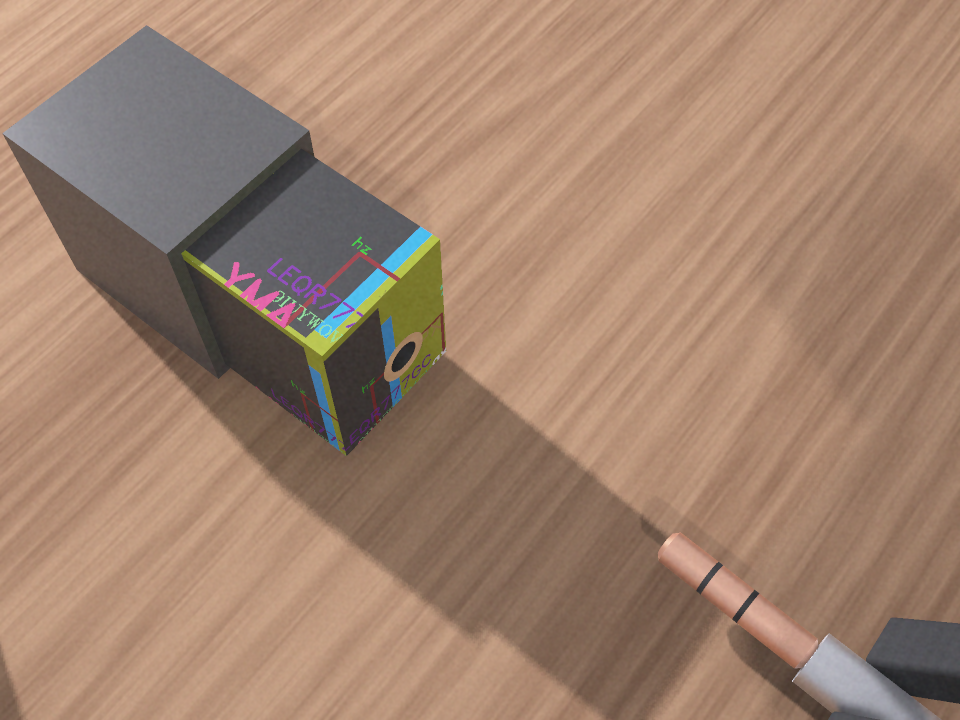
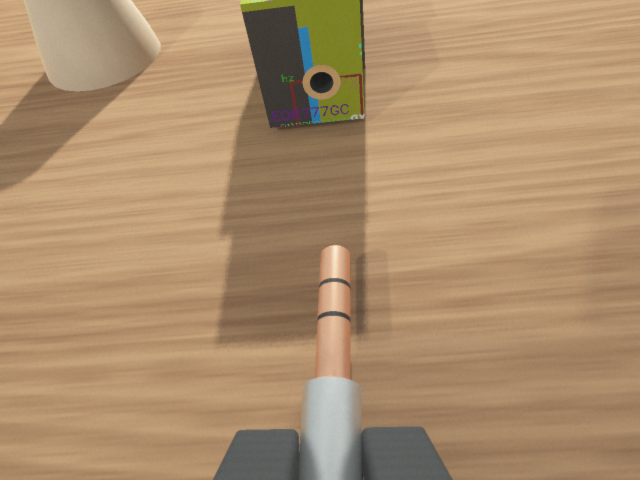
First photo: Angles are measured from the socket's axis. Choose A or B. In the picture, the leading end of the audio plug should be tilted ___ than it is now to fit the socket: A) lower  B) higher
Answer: A
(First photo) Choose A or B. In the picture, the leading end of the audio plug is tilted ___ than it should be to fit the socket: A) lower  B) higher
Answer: B
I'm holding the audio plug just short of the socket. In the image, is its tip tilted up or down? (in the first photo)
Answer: Up
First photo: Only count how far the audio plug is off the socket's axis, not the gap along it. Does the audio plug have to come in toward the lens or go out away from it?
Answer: in
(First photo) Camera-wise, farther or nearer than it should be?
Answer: Farther
